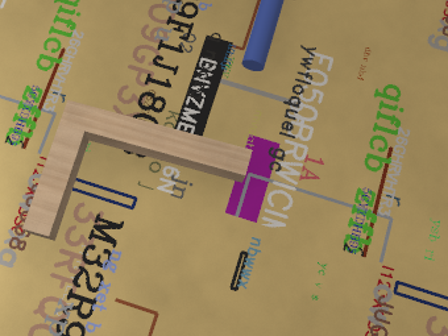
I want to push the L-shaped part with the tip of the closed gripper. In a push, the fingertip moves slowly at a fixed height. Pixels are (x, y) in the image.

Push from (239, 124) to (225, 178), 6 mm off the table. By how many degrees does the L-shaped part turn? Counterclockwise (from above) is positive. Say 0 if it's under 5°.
-17

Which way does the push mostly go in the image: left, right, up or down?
down
